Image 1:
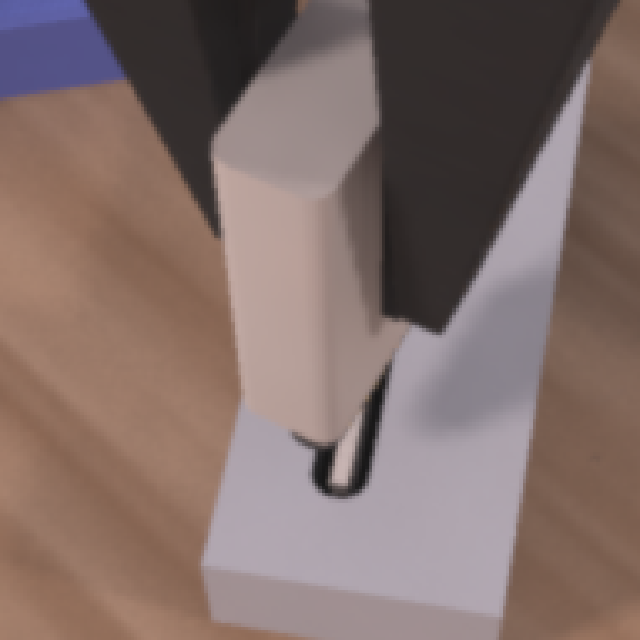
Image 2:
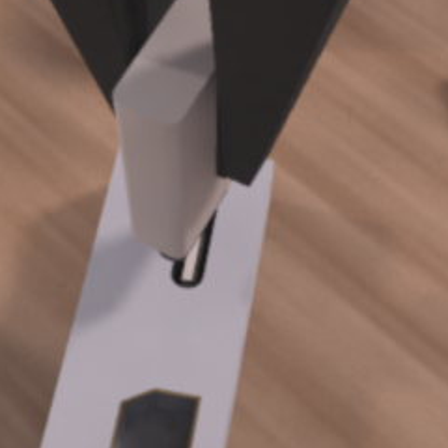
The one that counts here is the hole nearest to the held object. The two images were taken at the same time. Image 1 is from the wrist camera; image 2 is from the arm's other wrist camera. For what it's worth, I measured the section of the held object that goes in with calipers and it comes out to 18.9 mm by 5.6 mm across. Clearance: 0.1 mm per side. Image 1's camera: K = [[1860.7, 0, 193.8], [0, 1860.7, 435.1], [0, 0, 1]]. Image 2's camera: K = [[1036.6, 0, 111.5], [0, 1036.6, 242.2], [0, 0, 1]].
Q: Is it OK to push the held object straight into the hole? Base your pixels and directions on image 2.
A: Not yet. Roll the held object 18° counterclockwise, as seen from its rear end. Then push it straight in.

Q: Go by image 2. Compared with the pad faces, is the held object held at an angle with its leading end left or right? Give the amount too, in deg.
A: 0°
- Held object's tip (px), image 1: [352, 370]
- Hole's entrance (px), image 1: [353, 413]
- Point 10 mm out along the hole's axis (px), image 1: [352, 362]
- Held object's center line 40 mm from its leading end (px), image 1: [347, 109]
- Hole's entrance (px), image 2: [194, 240]
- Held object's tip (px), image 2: [193, 216]
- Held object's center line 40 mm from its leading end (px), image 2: [189, 73]
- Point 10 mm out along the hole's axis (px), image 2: [193, 212]
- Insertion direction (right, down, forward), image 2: [0.08, 0.47, 0.88]
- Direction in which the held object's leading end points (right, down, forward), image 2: [0.08, 0.47, 0.88]
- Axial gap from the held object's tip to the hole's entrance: 8 mm
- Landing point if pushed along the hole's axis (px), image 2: [194, 240]
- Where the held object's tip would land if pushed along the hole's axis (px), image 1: [353, 413]

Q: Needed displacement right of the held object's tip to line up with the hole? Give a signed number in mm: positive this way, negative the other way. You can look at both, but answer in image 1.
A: 0
